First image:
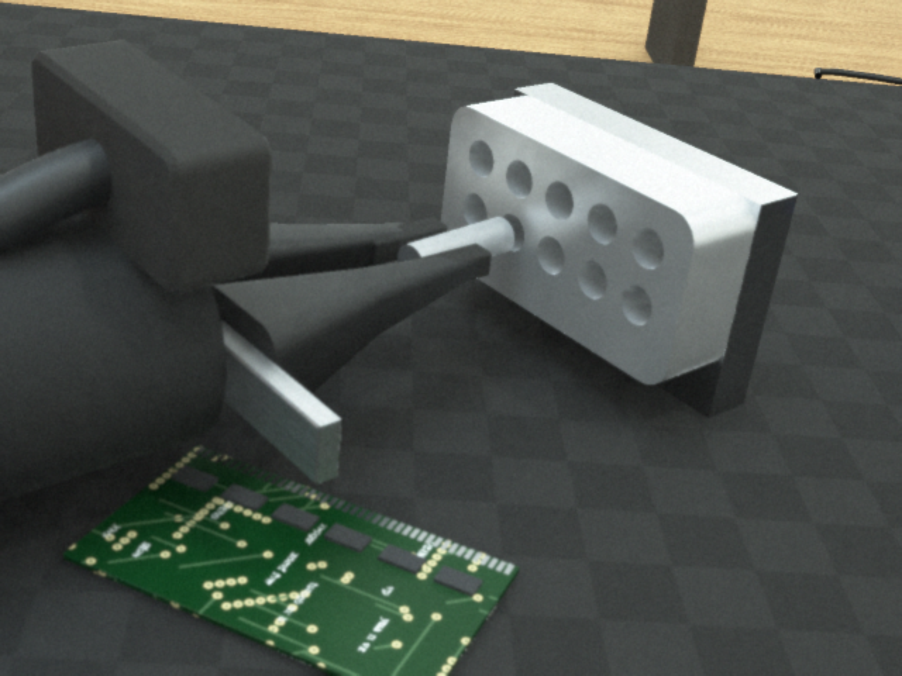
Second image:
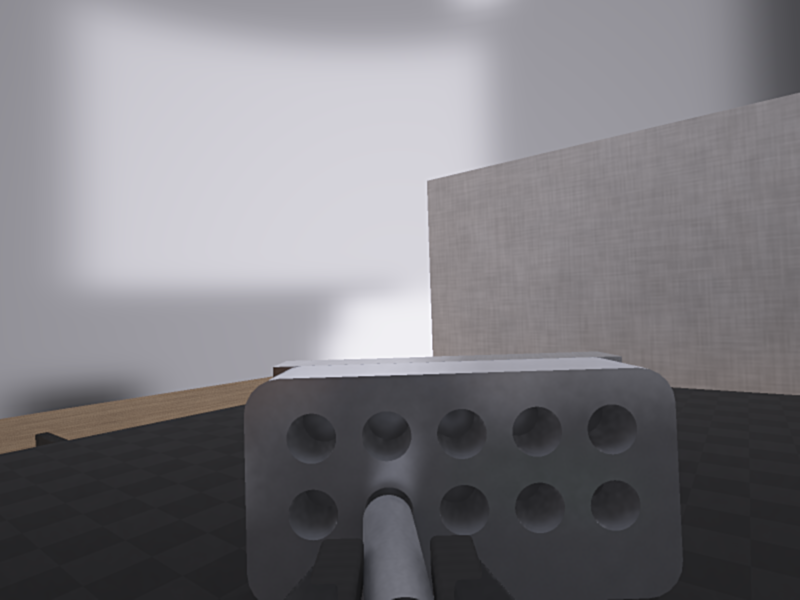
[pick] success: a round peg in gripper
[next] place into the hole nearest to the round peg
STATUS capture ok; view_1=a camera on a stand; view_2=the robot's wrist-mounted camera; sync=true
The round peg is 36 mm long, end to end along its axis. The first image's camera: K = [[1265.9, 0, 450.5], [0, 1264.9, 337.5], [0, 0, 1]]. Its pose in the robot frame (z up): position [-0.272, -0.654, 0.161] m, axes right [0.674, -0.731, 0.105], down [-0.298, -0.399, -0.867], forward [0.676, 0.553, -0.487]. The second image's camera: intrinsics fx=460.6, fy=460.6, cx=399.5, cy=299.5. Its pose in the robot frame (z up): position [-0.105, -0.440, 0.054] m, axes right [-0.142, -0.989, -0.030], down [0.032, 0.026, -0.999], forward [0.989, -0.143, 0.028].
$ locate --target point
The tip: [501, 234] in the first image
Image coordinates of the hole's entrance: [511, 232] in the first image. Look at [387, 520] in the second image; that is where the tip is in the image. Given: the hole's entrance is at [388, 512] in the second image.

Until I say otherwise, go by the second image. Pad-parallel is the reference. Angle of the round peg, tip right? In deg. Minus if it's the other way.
-5
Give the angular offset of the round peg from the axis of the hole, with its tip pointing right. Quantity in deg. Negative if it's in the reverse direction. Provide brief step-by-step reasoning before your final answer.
Tip at [387, 520]
20 mm back along its center line: [394, 572]
If it were straight, that would be at [384, 573]
The difference has a component of 9.9 px right
At about 5.92 px/mm, that's 9.9 / 5.92 = 1.7 mm
Its back end leans asin(1.7 / 20) = 5° that way, so its tip points left
Final answer: -5
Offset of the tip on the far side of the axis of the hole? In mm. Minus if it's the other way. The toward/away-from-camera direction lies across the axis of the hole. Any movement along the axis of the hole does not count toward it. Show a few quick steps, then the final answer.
The second image: tip at [387, 520], hole at [388, 512]
The first image: tip at [501, 234], hole at [511, 232]
Let g be the gap along the axis, d the offset away from the second image's camera, and s the offset to the right in the second image
s ≈ -0.1 mm
In the second image it looks 1.5 mm out along the axis: 0.39 g + 0.92 d = 1.5
In the first image it looks 3.1 mm out along the axis: 0.76 g + 0.39 d - 0.51 s = 3.1
Solving: g = 4.1 mm, d = -0.1 mm
Final answer: -0.1
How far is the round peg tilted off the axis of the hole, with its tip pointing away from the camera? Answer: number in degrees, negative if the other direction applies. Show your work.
If it were straight, the round peg would be seen about 24° from end-on
It's seen about 24° from end-on
Its back end leans 24 - 24 = 0°
Final answer: 0
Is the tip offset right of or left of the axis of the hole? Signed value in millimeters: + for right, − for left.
-0.1
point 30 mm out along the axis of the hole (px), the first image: [431, 253]
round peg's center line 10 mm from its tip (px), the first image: [476, 242]
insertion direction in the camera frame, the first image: [0.77, -0.24, 0.59]
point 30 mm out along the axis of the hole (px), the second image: [384, 595]
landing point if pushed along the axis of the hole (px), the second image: [388, 512]
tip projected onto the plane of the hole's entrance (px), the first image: [511, 232]
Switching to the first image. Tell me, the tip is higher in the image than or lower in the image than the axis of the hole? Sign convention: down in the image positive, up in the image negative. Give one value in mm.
-0.1
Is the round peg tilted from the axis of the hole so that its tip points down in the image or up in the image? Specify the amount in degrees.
2° up
